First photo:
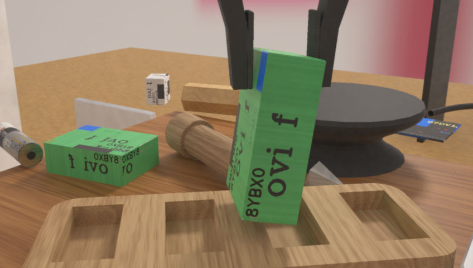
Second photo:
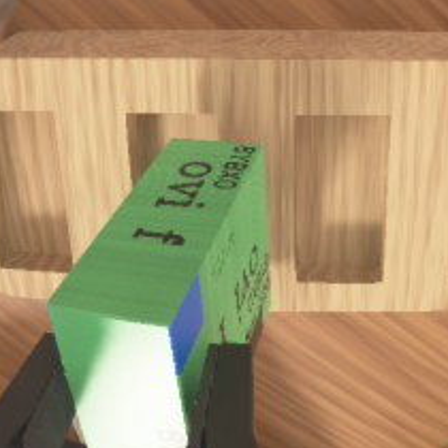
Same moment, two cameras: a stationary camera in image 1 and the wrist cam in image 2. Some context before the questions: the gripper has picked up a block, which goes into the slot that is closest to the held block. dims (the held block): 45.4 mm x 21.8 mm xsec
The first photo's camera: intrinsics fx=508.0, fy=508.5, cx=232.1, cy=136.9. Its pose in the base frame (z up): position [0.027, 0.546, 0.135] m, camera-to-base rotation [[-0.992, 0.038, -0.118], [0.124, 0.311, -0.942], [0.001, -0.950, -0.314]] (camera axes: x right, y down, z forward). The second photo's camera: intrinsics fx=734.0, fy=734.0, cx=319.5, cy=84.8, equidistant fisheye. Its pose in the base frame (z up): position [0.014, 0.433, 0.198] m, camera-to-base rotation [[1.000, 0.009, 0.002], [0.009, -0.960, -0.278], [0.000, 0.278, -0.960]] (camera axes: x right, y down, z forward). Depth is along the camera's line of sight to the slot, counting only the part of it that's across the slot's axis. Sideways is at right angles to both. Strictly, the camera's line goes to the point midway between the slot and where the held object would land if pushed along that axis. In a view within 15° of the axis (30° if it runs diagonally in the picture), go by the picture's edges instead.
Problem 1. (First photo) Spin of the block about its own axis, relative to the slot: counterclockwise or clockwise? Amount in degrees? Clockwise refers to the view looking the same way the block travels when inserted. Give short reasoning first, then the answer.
Across its leading end, its midline runs from [234, 201] to [281, 205]
Matched to the slot, that would run from [234, 200] to [281, 205]
So it's rolled about 1° counterclockwise
Answer: 1 degree counterclockwise

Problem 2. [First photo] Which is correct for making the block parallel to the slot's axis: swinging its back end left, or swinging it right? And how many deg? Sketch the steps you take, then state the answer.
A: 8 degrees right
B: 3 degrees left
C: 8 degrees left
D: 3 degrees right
Leading end at [258, 203]
50 mm back along its center line: [276, 87]
If it were straight, that would be at [260, 88]
The difference has a component of 16.6 px right
At about 2.49 px/mm, that's 16.6 / 2.49 = 6.7 mm
Its back end leans asin(6.7 / 50) = 8° that way, so its leading end points left
Answer: C

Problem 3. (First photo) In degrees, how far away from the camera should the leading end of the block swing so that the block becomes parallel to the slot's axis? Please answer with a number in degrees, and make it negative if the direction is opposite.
+7
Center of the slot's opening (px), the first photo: [288, 218]
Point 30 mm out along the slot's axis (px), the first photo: [290, 152]
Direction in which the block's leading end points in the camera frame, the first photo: [-0.14, 0.97, 0.20]
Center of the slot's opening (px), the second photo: [176, 200]
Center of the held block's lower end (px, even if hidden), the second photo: [224, 224]
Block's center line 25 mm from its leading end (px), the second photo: [193, 285]
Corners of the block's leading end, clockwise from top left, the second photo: [175, 138], [262, 145], [270, 300], [192, 291]
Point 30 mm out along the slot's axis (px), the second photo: [151, 259]
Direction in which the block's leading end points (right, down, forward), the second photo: [0.16, -0.36, 0.92]
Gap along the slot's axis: 6.6 mm
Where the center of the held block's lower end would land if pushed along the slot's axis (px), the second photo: [227, 212]
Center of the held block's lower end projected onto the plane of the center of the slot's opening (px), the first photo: [257, 217]
